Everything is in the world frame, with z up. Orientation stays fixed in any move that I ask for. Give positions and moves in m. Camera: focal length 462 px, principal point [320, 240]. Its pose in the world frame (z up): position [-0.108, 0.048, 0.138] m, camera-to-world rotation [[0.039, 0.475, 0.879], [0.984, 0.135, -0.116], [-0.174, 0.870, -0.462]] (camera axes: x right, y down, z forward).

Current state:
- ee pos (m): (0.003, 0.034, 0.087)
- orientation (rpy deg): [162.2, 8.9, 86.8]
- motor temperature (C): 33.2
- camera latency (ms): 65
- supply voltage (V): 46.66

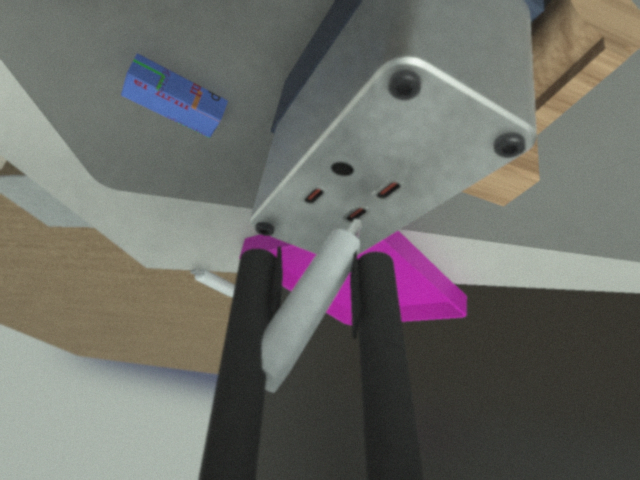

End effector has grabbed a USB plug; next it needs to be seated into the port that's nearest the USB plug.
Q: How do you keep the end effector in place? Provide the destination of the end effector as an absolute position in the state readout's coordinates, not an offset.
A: (0.003, 0.034, 0.087)
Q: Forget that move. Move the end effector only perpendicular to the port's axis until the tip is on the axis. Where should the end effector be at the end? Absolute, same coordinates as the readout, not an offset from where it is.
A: (0.005, 0.033, 0.087)
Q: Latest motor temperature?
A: 33.2 C
